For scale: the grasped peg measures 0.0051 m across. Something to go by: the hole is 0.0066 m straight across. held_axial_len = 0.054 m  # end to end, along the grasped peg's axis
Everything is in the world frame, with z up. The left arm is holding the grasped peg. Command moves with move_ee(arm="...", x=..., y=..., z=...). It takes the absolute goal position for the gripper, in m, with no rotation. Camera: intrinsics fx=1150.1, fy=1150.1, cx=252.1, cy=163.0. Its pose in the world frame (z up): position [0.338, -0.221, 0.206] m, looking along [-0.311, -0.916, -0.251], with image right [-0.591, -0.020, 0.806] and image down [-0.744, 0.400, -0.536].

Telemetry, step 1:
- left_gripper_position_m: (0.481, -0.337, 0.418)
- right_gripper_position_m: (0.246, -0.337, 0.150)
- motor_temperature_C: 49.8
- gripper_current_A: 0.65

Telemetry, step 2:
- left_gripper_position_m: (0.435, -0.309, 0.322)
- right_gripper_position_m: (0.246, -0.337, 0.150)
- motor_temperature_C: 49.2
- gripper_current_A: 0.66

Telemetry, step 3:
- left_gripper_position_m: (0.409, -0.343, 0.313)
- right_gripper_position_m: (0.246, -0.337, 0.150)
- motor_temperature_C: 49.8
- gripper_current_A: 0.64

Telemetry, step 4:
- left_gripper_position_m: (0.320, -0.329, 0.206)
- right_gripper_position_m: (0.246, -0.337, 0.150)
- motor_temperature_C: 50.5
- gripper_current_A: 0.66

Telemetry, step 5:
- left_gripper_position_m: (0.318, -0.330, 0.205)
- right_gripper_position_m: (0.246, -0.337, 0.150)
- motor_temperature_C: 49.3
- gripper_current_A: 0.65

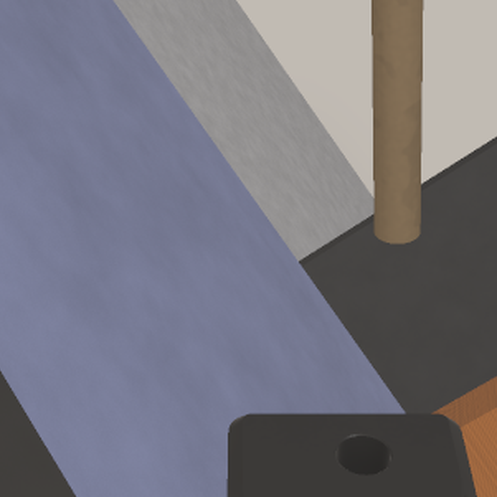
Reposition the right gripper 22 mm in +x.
move_ee(arm="right", x=0.268, y=-0.337, z=0.150)

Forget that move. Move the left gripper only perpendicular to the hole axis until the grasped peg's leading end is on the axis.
move_ee(arm="left", x=0.319, y=-0.327, z=0.203)
